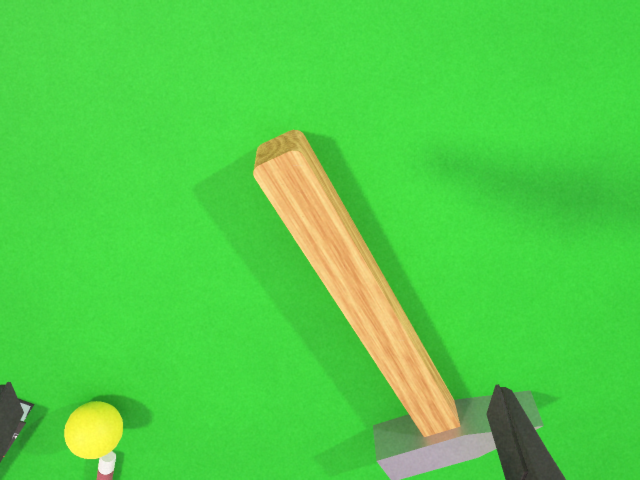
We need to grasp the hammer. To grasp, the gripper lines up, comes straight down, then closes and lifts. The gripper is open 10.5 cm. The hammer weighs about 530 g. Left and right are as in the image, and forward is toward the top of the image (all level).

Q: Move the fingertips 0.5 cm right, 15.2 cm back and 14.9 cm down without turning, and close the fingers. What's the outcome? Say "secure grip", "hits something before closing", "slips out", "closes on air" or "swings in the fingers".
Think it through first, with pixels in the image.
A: Open fingertips: [210, 357] and [390, 358]
Their height above the table: 0.9 cm
Way in: a finger hits the hammer at [392, 378].
Answer: hits something before closing

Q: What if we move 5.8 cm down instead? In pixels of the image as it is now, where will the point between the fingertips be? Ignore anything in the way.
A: [270, 242]

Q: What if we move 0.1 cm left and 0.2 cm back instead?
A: [251, 405]

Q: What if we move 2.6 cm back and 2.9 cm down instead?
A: [269, 375]
